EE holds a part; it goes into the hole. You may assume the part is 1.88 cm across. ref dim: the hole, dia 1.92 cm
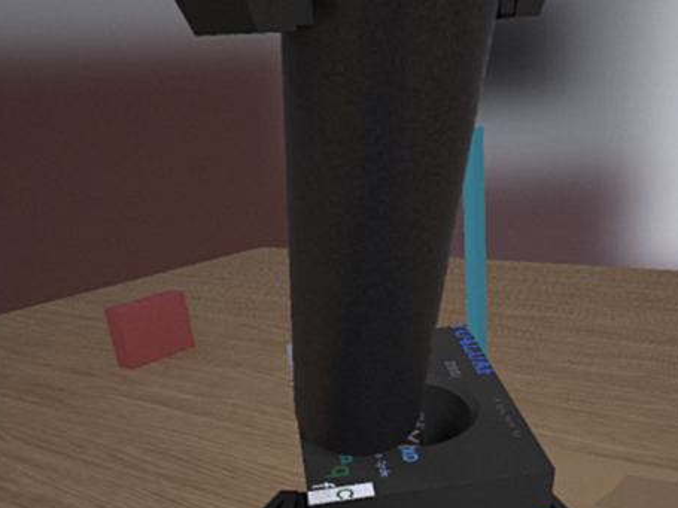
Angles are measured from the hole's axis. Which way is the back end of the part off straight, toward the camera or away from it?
Toward the camera, by 18°.
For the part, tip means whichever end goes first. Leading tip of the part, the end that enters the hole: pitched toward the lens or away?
Away
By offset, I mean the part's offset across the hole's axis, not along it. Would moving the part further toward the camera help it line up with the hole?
No
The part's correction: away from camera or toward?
Away from the camera.
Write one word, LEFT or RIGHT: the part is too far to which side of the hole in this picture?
LEFT
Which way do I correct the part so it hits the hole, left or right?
right
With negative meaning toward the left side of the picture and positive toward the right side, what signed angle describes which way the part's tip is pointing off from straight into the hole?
-6°
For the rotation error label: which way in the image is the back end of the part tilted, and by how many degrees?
Right, 6°
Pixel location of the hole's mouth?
(409, 406)
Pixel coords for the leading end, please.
(357, 405)
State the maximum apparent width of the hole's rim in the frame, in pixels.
122 px
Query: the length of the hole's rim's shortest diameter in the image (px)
66 px
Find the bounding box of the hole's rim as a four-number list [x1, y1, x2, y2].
[348, 376, 470, 442]
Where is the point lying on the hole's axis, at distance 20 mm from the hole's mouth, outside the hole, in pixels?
(406, 286)
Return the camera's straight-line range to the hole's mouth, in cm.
11.1 cm
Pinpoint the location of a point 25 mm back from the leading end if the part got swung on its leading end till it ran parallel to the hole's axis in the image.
(345, 241)
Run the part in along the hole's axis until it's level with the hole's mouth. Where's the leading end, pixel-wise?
(359, 423)
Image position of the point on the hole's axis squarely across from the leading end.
(409, 389)
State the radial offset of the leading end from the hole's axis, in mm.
9 mm
